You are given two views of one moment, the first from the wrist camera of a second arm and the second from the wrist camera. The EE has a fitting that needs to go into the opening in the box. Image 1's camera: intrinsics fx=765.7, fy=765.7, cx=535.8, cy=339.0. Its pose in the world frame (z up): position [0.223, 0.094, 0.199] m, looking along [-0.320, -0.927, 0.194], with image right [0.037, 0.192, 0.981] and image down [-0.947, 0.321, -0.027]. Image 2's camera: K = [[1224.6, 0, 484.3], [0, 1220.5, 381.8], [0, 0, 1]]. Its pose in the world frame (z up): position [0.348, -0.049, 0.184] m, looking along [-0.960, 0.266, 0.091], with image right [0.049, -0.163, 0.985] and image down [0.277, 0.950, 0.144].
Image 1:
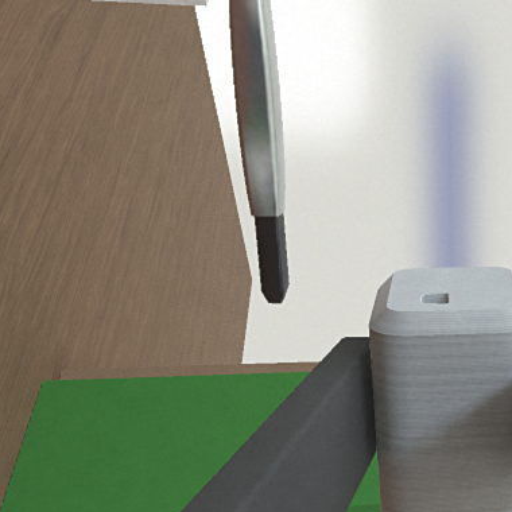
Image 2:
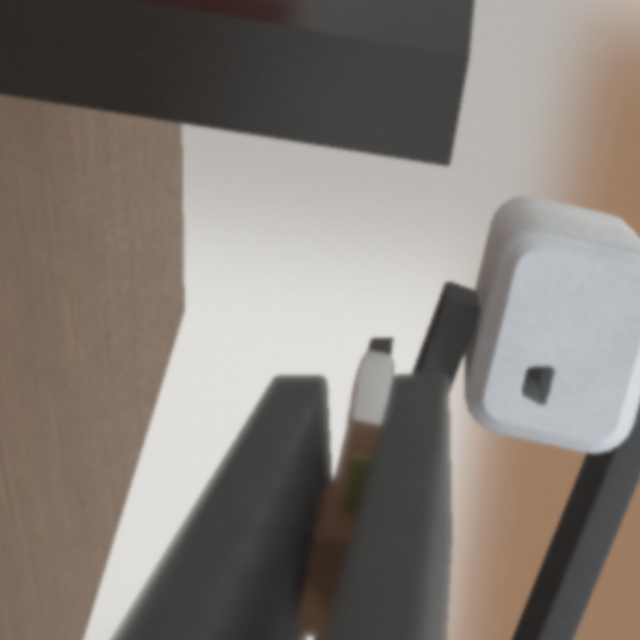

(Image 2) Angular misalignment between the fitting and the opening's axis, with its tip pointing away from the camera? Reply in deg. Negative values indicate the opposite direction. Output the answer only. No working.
0

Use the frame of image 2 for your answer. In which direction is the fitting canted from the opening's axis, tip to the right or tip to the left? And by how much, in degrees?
Left, 1 deg

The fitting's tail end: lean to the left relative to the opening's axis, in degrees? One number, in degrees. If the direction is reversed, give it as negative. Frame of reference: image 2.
-1
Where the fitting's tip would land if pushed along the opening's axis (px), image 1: (276, 302)
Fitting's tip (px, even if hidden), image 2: (379, 349)
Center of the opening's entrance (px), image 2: (536, 384)
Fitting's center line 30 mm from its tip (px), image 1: (255, 60)
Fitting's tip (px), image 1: (276, 301)
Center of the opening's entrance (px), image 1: (434, 298)
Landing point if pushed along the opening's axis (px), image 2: (379, 349)
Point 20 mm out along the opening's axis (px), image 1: (429, 147)

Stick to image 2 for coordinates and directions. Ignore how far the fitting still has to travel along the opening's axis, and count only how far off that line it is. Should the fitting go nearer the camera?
No

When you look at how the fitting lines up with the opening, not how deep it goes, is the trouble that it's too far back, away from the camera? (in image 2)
No
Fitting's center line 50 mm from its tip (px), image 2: (354, 488)
